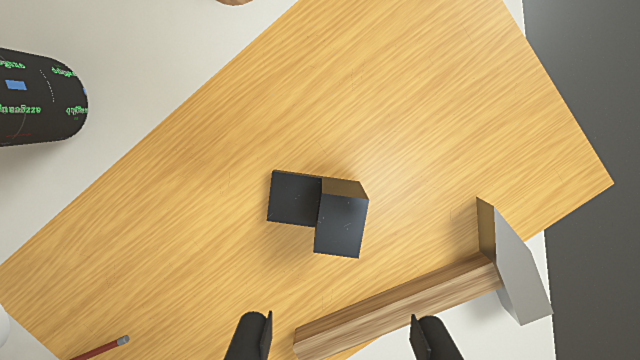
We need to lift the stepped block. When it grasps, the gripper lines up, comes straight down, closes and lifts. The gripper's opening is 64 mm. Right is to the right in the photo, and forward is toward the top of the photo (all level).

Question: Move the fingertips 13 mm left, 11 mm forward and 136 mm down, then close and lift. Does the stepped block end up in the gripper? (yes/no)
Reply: no

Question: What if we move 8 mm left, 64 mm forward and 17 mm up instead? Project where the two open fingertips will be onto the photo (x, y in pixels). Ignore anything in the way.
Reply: (238, 201) and (412, 204)

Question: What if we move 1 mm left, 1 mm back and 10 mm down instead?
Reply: (274, 311) and (402, 314)
